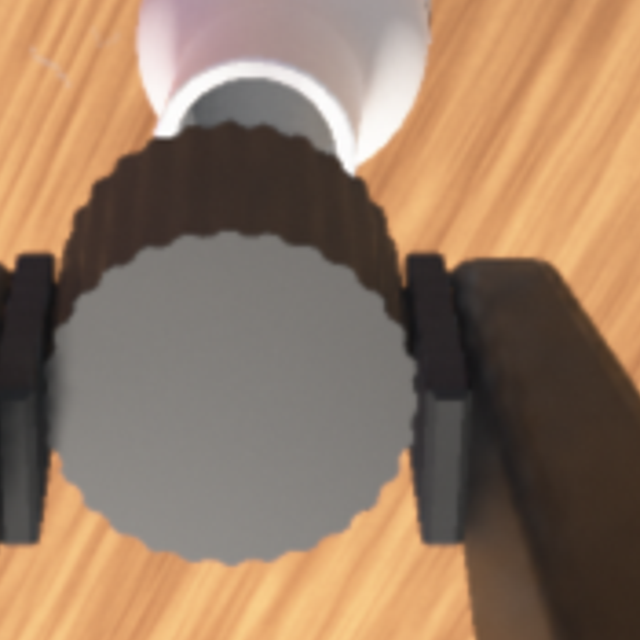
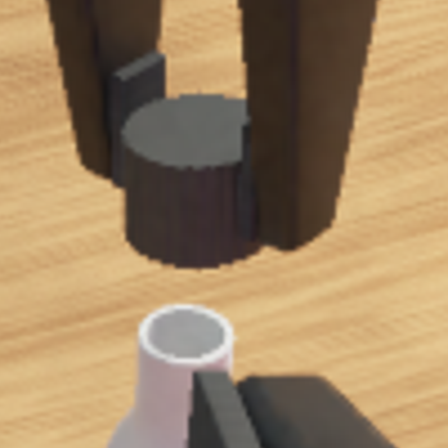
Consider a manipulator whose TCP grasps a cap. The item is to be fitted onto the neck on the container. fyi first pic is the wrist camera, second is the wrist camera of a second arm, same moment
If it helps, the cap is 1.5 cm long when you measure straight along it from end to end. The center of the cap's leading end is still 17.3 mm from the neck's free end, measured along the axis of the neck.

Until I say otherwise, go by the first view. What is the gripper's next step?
Swing the cap's back end 6° left, pivoting on its leading end. Move the cap 1 mm toward the camera. Then guide it straight on.
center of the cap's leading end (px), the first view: [230, 280]
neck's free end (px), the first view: [254, 157]
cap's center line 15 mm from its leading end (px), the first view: [230, 400]
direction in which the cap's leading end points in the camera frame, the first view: [0.00, -0.45, 0.89]
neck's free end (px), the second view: [185, 333]
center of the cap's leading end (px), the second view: [198, 230]
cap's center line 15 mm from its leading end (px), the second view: [198, 132]
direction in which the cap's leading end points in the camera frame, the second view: [0.11, 0.79, 0.60]
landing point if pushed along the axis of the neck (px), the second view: [192, 329]
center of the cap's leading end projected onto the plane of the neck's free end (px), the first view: [254, 176]
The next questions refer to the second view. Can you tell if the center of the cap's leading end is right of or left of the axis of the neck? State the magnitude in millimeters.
right, 1 mm
